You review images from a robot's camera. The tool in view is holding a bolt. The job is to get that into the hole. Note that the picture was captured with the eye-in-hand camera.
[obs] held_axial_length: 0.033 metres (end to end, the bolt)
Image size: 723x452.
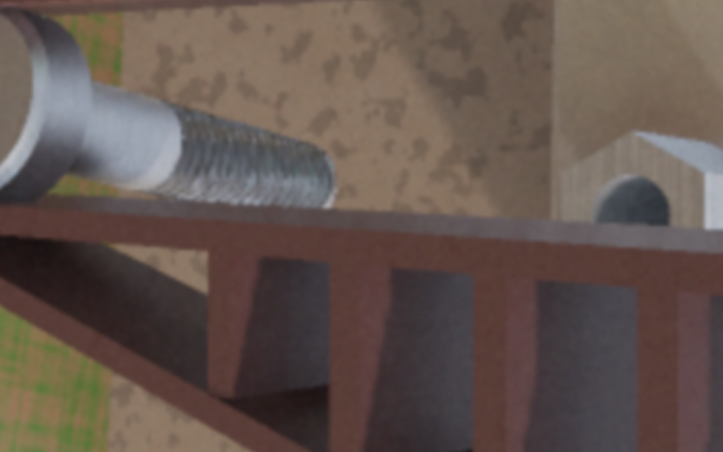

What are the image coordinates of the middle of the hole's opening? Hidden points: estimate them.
[631, 214]
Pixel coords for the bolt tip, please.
[300, 184]
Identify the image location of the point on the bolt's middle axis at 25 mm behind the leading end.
[57, 121]
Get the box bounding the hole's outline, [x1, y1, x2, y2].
[592, 175, 670, 254]
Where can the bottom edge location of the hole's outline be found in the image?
[627, 254]
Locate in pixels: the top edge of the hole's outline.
[634, 174]
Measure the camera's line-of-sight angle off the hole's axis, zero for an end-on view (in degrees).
26°
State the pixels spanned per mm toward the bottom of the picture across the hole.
11.9
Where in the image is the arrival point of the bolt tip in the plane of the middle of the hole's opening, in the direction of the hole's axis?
[634, 216]
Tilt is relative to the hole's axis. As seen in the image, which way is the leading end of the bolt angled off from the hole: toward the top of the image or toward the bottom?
bottom
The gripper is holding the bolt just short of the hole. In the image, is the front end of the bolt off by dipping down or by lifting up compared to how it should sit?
down
